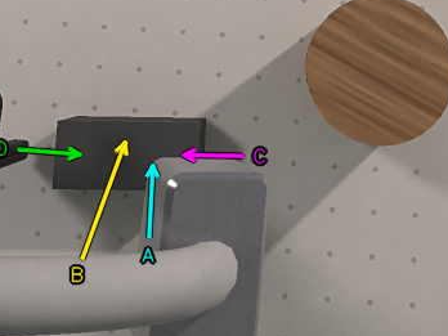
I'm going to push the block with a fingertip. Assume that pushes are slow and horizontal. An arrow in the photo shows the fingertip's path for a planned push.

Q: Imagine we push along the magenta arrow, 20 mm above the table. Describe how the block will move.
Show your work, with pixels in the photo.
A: The push goes from [241, 155] to [183, 155].
In the photo, it goes mostly left.
The center of mass is at [132, 151]. Projected to the push's height, it's at [128, 154].
The push's line passes through the center of mass.
Pushing left, through the center of mass, slides it with almost no turn.
Answer: It slides along with almost no turn.
